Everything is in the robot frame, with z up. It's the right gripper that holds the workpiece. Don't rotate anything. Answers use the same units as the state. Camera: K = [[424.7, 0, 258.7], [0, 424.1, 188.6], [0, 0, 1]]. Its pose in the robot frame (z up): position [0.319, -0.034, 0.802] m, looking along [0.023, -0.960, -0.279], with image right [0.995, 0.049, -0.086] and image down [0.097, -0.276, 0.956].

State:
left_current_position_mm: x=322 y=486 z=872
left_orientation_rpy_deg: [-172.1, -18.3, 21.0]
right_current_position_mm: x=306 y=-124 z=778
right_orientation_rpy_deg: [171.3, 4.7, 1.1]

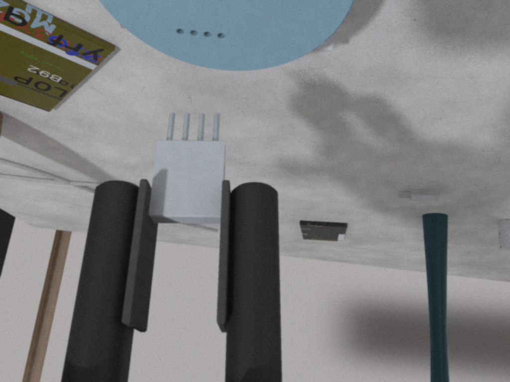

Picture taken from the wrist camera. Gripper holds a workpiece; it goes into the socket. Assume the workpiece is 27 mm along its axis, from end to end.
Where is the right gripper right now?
x=306 y=-124 z=778

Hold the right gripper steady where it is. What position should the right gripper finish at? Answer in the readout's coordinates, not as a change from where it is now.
x=306 y=-124 z=778

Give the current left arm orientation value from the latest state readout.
[-172.1, -18.3, 21.0]
